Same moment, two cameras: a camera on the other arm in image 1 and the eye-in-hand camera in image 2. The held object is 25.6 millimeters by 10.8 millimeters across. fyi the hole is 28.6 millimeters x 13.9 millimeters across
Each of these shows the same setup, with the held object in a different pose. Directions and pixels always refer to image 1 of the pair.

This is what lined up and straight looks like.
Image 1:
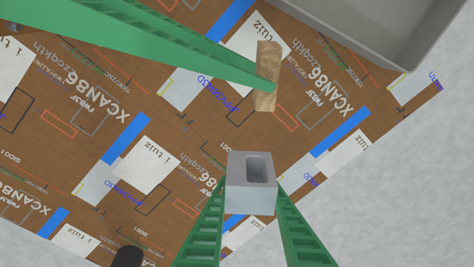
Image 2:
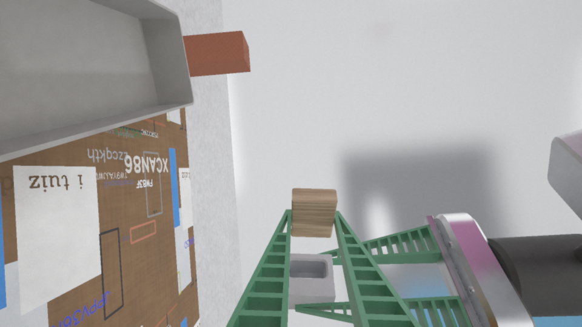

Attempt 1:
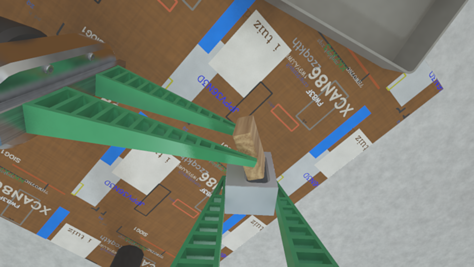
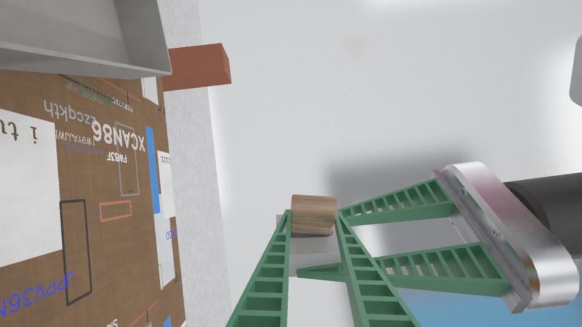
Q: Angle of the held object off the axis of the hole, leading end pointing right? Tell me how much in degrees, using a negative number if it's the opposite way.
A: 19.2

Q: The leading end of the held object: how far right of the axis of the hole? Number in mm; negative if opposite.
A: 0.3

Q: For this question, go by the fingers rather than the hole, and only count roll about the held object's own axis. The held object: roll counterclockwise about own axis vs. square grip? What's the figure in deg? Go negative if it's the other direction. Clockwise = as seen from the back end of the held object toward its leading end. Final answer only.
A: -2.5

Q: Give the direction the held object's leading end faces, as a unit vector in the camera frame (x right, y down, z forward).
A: [0.29, 0.86, 0.42]

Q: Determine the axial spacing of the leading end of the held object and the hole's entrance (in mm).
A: 1.9 mm

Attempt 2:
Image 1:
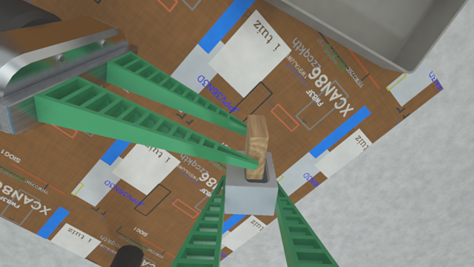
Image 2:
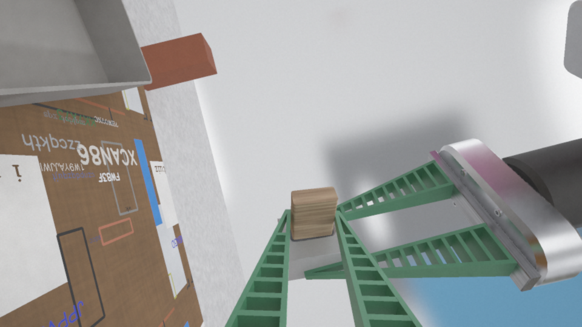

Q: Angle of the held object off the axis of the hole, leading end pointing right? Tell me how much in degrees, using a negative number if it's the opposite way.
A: -0.7

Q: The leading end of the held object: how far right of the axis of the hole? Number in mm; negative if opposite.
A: -2.3

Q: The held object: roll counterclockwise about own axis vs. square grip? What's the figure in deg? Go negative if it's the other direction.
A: 10.8

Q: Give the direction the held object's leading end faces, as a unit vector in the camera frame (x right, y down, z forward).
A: [-0.04, 0.83, 0.56]

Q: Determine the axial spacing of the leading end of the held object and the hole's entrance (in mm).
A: 1.4 mm

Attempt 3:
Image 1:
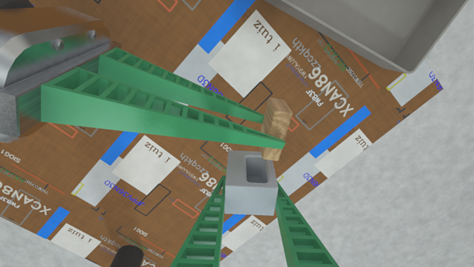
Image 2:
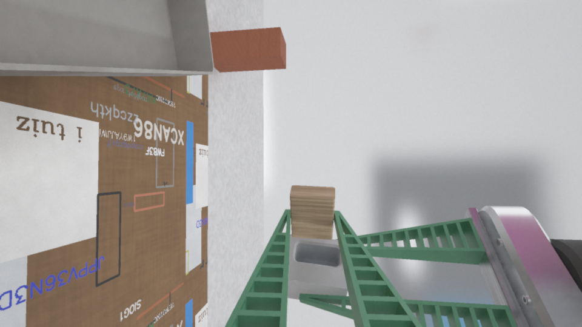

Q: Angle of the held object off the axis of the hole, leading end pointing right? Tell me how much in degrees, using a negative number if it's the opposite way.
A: -6.7

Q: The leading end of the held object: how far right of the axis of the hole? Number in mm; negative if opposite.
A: 6.4

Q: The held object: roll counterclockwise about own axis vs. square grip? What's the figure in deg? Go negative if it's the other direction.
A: -5.7

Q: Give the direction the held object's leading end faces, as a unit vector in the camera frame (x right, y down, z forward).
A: [-0.17, 0.89, 0.43]

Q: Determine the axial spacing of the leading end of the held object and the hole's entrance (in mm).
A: 12.0 mm
